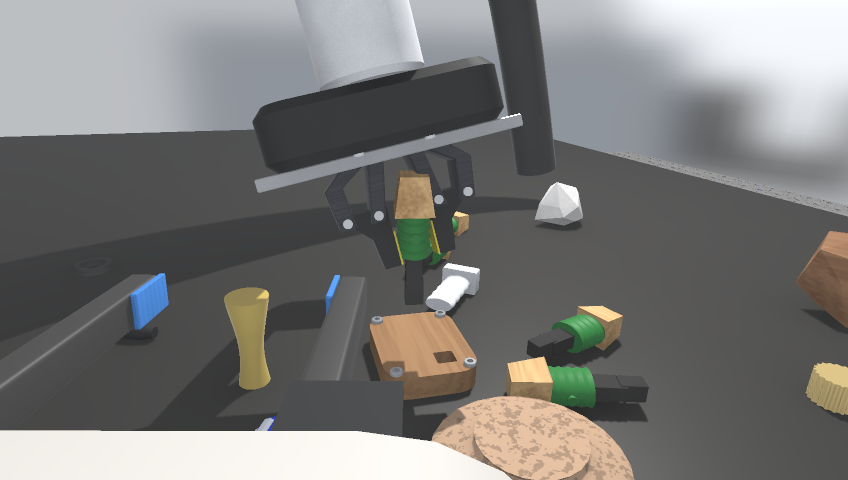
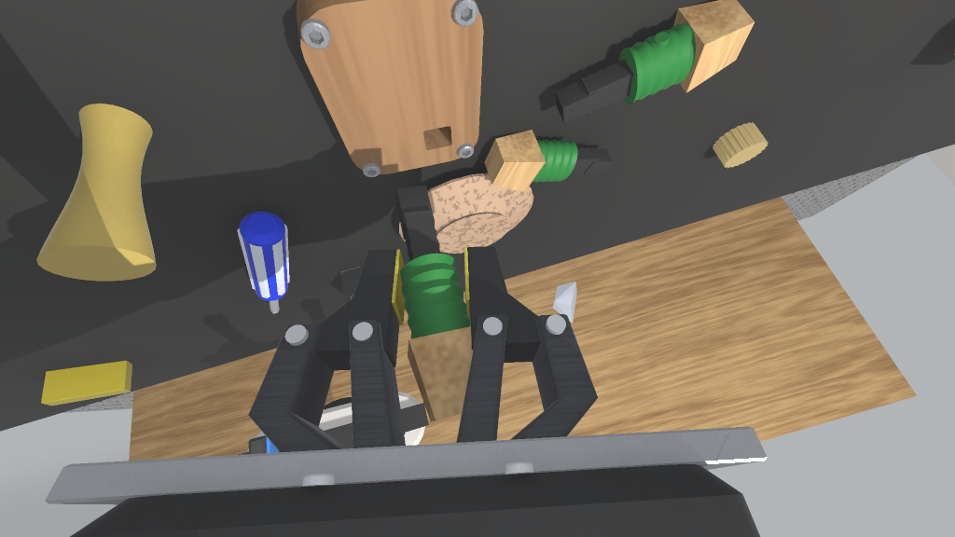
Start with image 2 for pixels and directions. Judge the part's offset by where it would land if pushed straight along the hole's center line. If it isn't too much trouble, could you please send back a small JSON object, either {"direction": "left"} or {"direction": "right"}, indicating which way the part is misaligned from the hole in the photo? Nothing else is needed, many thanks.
{"direction": "left"}
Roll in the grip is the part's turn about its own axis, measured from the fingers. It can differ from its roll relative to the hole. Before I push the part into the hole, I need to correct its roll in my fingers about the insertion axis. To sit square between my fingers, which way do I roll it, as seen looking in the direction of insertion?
Counterclockwise
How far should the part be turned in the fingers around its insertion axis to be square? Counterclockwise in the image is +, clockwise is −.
10°
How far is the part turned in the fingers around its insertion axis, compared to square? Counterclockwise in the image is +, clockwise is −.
-10°
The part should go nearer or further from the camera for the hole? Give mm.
Further, 11 mm.
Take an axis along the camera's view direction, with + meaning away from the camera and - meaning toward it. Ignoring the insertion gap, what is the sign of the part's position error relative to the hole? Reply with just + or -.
-
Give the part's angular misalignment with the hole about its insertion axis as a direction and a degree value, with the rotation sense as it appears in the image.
clockwise 10 deg
